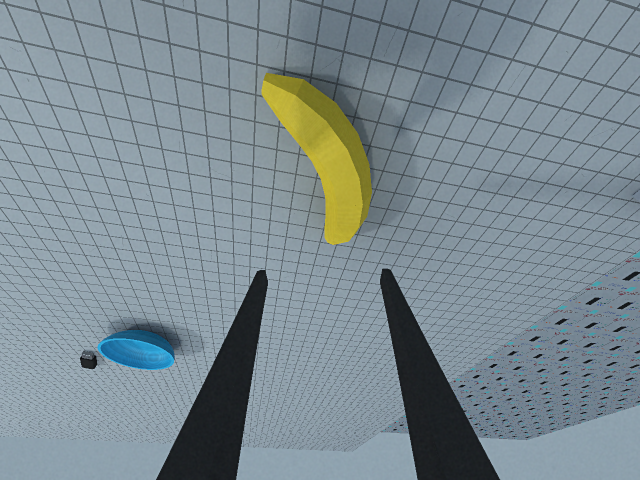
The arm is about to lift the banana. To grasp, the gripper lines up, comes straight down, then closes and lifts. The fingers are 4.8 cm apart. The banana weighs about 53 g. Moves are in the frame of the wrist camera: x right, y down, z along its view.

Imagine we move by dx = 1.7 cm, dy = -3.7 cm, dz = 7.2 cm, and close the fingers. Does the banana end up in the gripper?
Yes
